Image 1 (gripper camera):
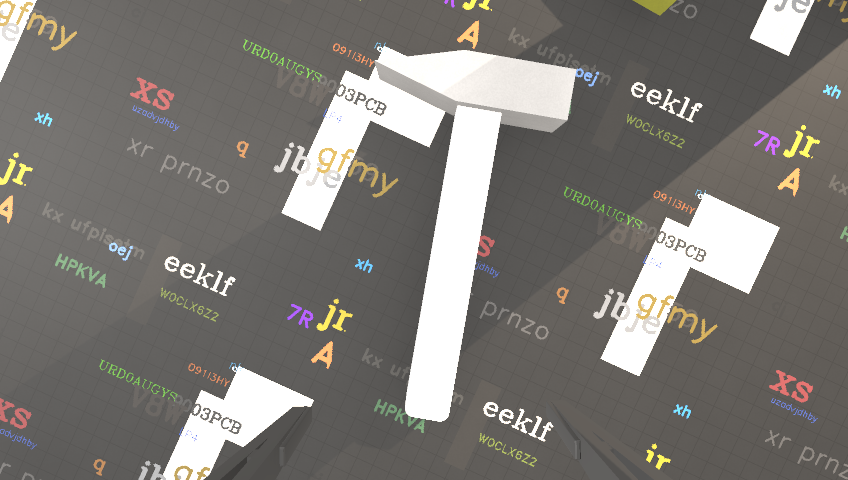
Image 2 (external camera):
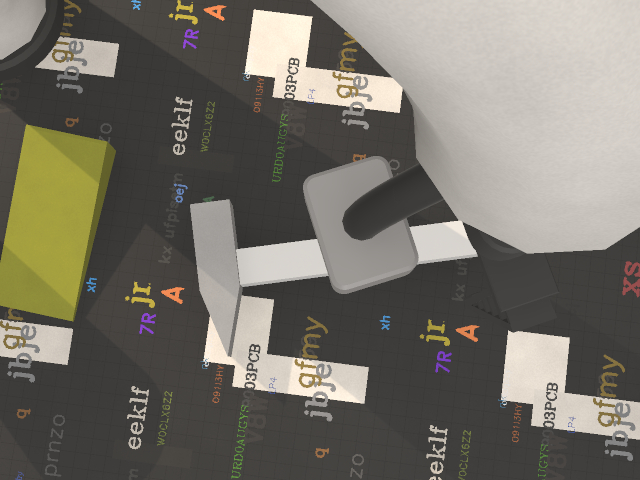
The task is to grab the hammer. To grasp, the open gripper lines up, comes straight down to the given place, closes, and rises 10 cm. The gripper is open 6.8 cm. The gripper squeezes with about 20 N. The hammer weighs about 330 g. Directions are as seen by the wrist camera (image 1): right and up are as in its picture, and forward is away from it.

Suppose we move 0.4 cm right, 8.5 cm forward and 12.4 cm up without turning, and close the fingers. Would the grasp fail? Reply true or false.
true
